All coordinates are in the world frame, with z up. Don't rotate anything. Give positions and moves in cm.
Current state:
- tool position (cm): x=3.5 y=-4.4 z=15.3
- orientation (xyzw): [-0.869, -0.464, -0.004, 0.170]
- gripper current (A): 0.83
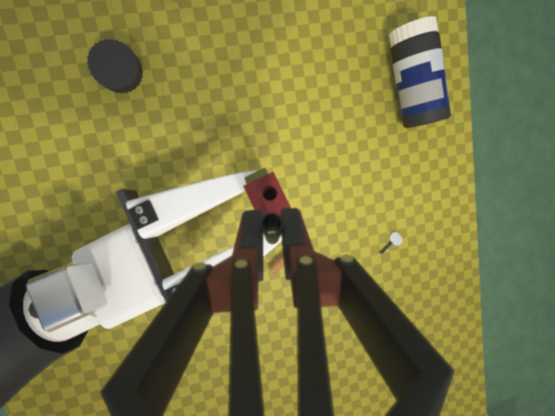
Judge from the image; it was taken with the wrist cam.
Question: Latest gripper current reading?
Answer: 0.83 A
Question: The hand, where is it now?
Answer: x=3.5 y=-4.4 z=15.3
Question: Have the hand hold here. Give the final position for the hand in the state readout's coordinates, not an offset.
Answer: x=3.5 y=-4.4 z=15.3
